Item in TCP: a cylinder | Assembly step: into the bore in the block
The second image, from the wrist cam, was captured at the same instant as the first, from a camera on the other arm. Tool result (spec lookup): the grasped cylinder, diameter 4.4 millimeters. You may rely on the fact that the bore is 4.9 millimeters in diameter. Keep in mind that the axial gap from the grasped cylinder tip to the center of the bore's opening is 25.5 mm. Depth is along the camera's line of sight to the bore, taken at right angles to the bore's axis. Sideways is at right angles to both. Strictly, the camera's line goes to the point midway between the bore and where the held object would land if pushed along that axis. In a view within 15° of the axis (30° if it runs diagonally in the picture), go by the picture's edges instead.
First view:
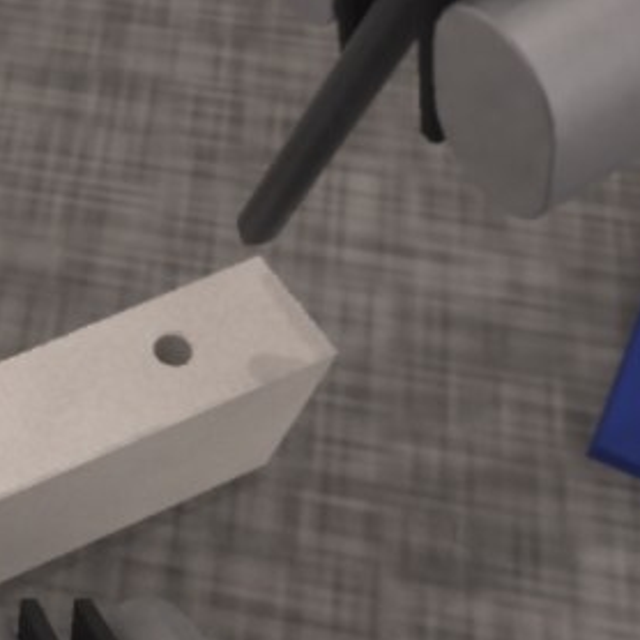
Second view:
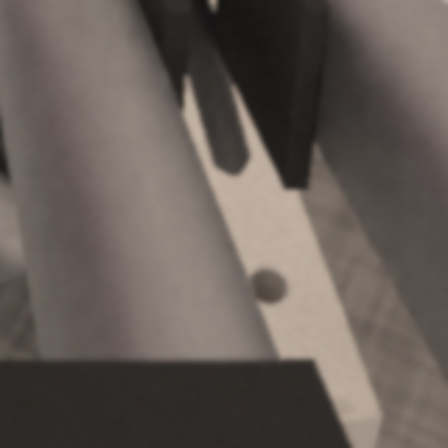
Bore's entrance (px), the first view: (173,348)
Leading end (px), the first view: (249,238)
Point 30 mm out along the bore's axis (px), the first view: (250,171)
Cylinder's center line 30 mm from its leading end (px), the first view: (386,34)
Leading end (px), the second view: (234,169)
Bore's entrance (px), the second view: (267,284)
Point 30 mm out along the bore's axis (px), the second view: (280,151)
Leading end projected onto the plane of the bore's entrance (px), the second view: (228,280)
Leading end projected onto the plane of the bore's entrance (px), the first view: (183,380)
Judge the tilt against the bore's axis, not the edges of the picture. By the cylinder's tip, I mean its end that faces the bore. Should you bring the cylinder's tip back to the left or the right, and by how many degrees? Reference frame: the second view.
The left, 10°
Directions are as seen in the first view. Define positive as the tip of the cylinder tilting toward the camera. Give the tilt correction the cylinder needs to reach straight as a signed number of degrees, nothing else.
9
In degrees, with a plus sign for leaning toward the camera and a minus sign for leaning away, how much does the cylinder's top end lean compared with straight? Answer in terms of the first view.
+9°
